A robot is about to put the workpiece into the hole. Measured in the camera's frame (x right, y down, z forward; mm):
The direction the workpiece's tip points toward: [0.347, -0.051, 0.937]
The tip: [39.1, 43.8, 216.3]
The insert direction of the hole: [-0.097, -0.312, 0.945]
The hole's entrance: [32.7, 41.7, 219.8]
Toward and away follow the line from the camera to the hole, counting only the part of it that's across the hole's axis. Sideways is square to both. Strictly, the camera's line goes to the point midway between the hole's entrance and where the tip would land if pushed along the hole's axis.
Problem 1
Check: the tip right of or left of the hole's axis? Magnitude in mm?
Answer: Right, 4.9 mm
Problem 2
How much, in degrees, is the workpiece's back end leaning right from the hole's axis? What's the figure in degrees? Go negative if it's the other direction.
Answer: -16.1
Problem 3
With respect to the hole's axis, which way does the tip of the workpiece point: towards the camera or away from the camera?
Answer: Away
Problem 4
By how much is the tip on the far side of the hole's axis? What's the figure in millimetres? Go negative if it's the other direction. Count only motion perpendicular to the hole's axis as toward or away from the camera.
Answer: 3.5
